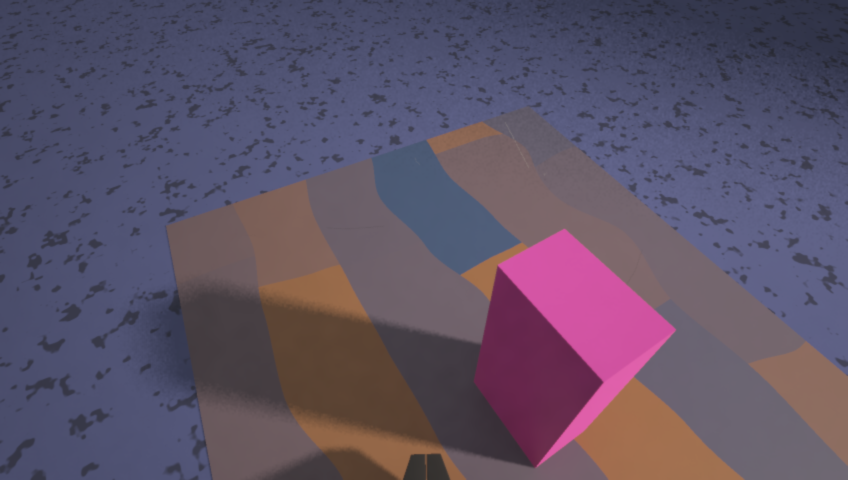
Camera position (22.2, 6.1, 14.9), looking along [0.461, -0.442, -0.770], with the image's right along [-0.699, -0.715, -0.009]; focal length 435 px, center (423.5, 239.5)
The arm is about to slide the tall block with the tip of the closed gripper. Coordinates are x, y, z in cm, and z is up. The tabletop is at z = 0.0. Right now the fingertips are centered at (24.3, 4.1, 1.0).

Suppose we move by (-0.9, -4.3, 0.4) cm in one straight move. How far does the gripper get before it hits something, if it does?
About 2.5 cm

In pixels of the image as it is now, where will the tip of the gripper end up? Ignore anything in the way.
(542, 382)

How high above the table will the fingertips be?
1.3 cm

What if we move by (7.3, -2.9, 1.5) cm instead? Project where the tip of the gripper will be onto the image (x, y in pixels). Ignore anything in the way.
(342, 242)
